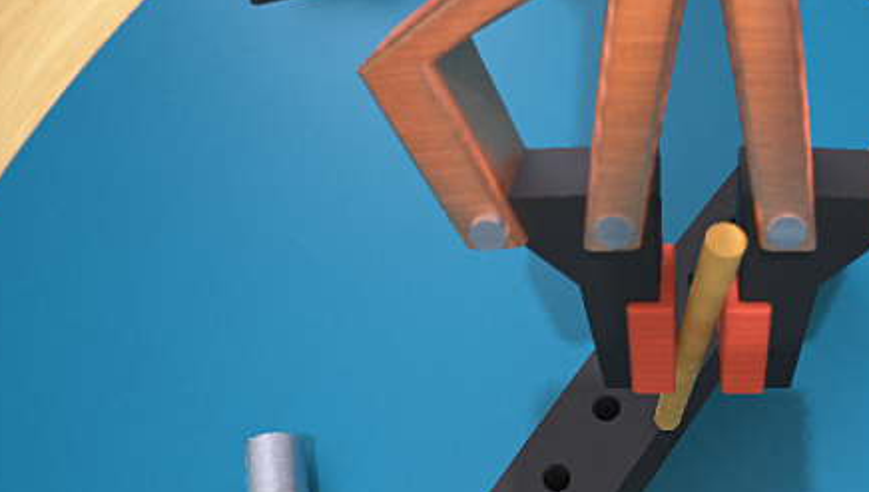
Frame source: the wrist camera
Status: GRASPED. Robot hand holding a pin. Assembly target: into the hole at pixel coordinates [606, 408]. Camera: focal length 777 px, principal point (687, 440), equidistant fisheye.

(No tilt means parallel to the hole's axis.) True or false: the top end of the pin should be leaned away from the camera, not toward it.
True

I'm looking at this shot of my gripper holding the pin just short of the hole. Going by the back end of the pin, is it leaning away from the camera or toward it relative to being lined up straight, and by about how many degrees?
Toward the camera, 2°

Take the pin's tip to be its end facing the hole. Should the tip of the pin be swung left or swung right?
It should be swung right.

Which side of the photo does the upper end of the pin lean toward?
The right.

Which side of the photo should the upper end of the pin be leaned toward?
The left.

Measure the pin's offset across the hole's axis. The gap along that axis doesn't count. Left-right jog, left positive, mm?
11.1 mm

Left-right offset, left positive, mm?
-11.1 mm

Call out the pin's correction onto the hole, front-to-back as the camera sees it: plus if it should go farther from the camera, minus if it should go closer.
+5.3 mm
